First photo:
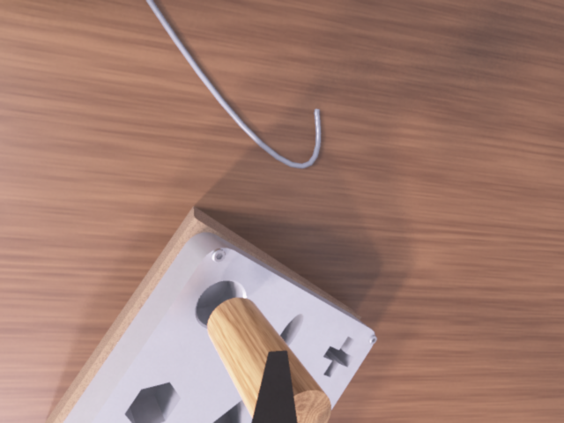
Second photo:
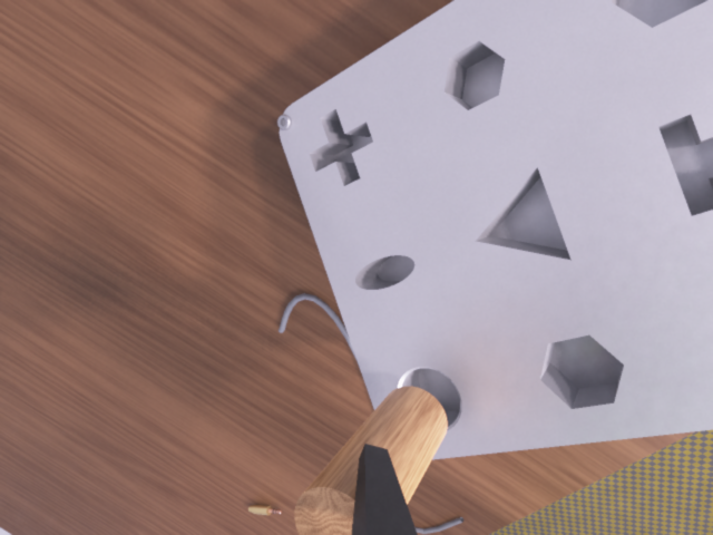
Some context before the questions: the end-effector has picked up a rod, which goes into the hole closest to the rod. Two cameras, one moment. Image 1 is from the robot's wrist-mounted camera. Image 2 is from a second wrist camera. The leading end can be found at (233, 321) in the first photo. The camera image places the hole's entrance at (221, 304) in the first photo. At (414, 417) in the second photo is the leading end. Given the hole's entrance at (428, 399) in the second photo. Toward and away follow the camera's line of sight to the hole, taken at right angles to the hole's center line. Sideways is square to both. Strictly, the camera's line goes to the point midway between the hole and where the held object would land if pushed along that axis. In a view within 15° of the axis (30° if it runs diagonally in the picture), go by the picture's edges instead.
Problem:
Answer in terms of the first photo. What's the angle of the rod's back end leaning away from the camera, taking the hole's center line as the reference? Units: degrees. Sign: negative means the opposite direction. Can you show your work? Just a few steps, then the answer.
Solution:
Leading end at (233, 321)
30 mm back along its center line: (260, 362)
If it were straight, that would be at (267, 361)
The difference has a component of 3.1 px closer to the camera
At about 1.68 px/mm, that's 3.1 / 1.68 = 1.8 mm
Its back end leans asin(1.8 / 30) = 3° that way, so its leading end points farther from the camera
Answer: -3

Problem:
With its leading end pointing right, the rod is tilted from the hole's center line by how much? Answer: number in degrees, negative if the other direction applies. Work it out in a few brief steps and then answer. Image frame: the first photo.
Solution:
Leading end at (233, 321)
30 mm back along its center line: (260, 362)
If it were straight, that would be at (267, 361)
The difference has a component of 6.0 px left
At about 2.62 px/mm, that's 6.0 / 2.62 = 2.3 mm
Its back end leans asin(2.3 / 30) = 4° that way, so its leading end points right
Answer: 4

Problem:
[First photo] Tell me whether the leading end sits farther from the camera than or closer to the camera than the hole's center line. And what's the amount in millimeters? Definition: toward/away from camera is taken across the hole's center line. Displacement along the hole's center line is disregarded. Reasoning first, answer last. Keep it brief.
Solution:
The first photo: leading end at (233, 321), hole at (221, 304)
The second photo: leading end at (414, 417), hole at (428, 399)
Let g be the gap along the axis, d the offset away from the first photo's camera, and s the offset to the right in the first photo
s ≈ -0.7 mm
In the first photo it looks 9.5 mm out along the axis: 0.64 g + 0.77 d = 9.5
In the second photo it looks 8.3 mm out along the axis: 0.53 g - 0.63 d + 0.56 s = 8.3
Solving: g = 15.6 mm, d = -0.7 mm
Answer: closer, 0.7 mm
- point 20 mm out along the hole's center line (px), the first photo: (240, 326)
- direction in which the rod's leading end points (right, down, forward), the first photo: [-0.45, -0.31, 0.84]
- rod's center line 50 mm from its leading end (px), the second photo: (354, 503)
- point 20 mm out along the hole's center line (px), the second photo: (407, 420)
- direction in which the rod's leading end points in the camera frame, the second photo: [0.43, -0.21, 0.88]
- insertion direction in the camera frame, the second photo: [0.50, -0.15, 0.85]
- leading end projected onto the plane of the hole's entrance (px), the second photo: (430, 401)
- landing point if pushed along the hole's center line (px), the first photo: (219, 304)

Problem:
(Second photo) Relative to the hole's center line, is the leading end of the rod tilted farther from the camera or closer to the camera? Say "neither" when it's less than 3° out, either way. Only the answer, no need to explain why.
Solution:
neither

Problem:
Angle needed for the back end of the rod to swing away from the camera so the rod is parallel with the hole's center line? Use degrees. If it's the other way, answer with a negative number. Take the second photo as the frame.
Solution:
0
